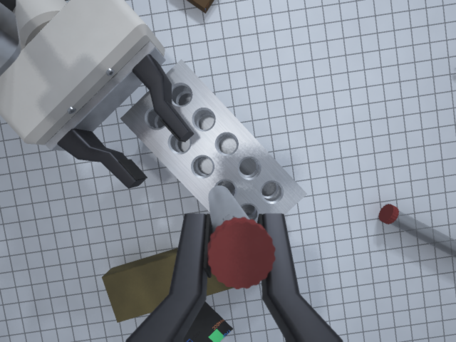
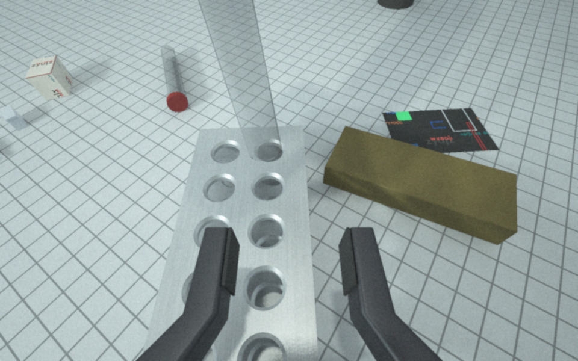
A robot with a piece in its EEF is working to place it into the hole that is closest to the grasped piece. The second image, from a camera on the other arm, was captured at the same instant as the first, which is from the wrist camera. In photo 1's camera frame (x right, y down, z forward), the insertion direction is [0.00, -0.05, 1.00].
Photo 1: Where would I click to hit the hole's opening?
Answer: [225, 190]

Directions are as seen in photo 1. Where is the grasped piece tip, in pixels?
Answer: [219, 196]

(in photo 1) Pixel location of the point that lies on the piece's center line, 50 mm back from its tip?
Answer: [225, 212]

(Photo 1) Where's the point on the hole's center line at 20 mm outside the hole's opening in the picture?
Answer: [224, 194]

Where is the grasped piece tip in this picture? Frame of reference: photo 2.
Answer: [265, 150]

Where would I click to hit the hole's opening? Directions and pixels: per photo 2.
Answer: [268, 186]

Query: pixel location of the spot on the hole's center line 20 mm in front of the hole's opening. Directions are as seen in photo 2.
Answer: [264, 163]

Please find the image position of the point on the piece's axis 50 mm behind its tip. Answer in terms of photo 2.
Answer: [236, 38]

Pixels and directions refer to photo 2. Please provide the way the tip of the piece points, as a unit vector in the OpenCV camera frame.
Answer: [0.12, 0.65, 0.75]

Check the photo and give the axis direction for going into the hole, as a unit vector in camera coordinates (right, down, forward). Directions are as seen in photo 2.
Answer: [0.03, 0.59, 0.81]

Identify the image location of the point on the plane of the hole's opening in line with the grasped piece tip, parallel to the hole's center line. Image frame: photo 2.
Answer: [271, 189]

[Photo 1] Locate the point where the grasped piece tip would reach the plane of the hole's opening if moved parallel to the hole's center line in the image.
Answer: [221, 189]

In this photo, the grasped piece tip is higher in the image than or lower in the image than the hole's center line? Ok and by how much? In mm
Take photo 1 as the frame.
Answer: Higher, 0.6 mm

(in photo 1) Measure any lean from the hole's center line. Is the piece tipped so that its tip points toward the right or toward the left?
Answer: Its tip points toward the left.

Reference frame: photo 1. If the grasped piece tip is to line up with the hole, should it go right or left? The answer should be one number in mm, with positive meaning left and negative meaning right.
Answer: -3.0

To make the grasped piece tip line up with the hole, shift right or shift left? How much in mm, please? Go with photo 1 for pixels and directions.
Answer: Right, 3.0 mm

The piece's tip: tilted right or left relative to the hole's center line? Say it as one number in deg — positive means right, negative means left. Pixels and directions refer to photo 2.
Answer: +4

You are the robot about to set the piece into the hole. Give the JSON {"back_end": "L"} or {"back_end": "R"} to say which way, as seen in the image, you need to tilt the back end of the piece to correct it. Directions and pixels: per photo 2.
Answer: {"back_end": "R"}
